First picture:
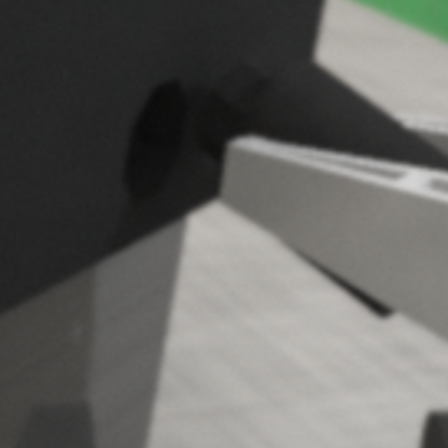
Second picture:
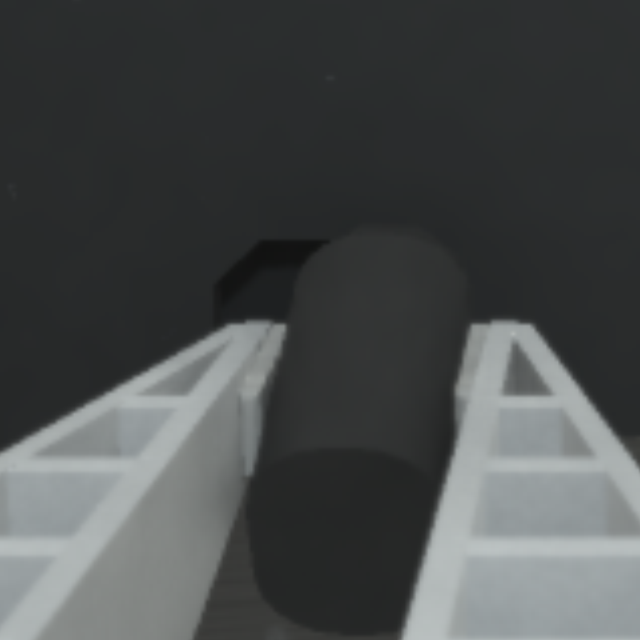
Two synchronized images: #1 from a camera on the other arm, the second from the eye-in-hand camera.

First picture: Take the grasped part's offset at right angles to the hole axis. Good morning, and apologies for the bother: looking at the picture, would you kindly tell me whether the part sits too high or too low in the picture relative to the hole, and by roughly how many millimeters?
Too high, by 8 mm
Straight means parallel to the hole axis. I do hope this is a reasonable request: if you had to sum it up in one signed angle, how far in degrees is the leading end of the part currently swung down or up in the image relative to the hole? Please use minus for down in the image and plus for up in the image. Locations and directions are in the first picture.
+19°
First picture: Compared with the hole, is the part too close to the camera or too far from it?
Too far
